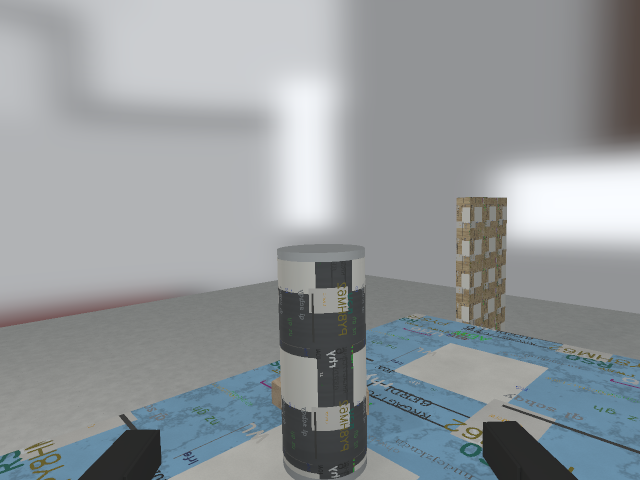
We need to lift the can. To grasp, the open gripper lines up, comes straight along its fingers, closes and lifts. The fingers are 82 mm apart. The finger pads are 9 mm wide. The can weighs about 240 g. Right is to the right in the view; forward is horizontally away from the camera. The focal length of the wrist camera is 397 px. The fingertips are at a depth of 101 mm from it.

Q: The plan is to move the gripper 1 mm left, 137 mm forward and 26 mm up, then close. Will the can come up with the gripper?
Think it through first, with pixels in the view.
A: Open fingertips: [249, 266] and [387, 263]
Their height above the table: 125 mm
Way in: clear.
The fingers overlap it by 21 mm from their tips.
Width at the pads: 50 mm
Once gripped, the pads press on it about 15° from head-on.
Weight: about 240 g
Center of mass: [323, 355]
The pads can hold that.
Answer: Yes

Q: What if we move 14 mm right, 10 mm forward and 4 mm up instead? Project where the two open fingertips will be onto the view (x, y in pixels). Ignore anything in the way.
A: [223, 411] and [515, 404]
